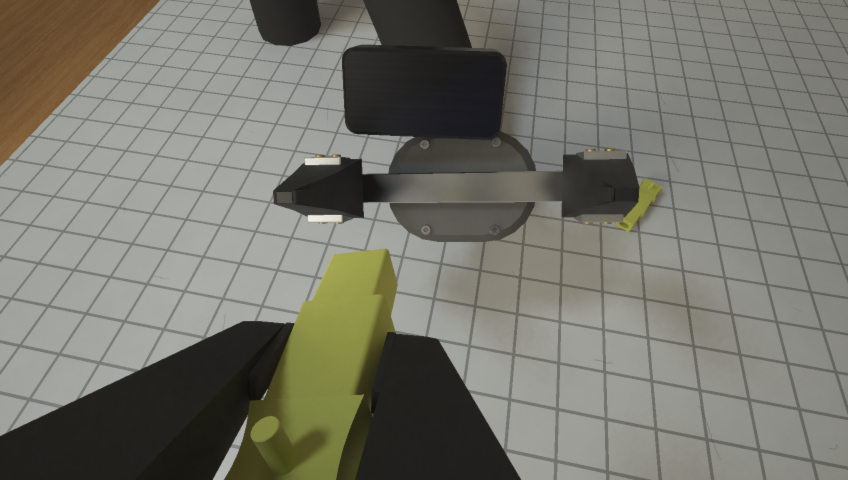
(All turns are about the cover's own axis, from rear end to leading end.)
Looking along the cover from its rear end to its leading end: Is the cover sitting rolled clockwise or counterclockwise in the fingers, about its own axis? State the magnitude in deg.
Counterclockwise, 14 degrees
